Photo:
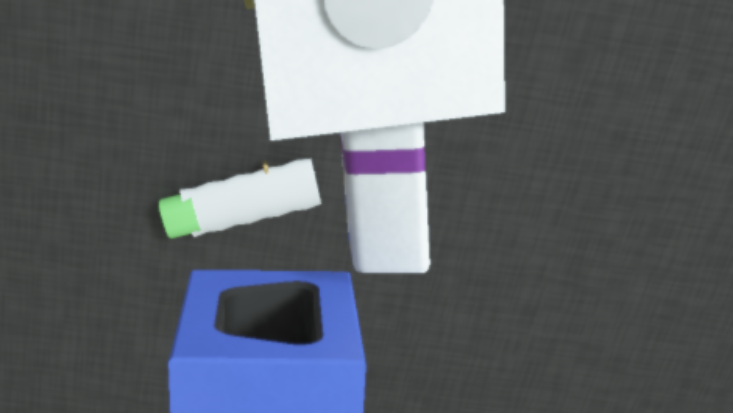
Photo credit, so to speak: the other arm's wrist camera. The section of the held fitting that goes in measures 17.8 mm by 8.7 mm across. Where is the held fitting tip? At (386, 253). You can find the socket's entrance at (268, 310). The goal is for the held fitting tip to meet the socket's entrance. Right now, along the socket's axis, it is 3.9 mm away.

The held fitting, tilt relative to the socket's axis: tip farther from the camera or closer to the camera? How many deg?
farther, 1.0 degrees
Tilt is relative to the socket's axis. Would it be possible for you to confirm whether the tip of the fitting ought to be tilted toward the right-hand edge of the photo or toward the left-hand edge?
It ought to be tilted toward the left-hand edge.
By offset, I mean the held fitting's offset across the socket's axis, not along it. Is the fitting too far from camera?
Yes
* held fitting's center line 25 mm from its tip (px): (372, 38)
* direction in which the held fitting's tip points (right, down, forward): [0.12, 0.87, 0.47]
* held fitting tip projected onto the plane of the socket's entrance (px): (384, 283)
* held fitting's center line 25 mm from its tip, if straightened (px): (400, 36)
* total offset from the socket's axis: 17 mm
